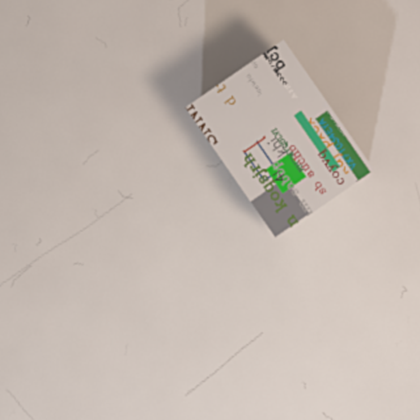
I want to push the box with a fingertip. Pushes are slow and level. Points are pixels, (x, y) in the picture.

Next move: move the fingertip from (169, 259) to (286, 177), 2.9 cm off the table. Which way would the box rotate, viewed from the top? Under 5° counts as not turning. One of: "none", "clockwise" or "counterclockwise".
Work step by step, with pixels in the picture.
In the picture, it goes mostly right.
The center of mass is at (281, 143).
The push's line passes below the center of mass.
Pushing right, below the center of mass, turns it counterclockwise.
Answer: counterclockwise
